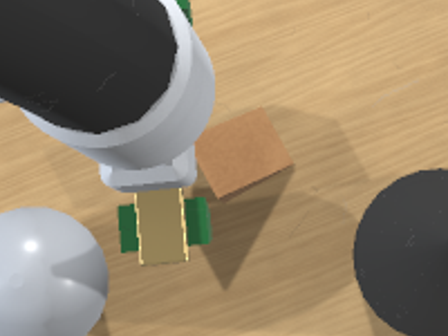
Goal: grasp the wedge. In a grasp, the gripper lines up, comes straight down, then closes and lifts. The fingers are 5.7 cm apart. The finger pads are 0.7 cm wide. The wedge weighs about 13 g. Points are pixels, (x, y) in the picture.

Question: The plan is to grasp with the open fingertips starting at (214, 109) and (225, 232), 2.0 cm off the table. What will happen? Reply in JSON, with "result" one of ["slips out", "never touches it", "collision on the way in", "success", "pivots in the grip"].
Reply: {"result": "success"}
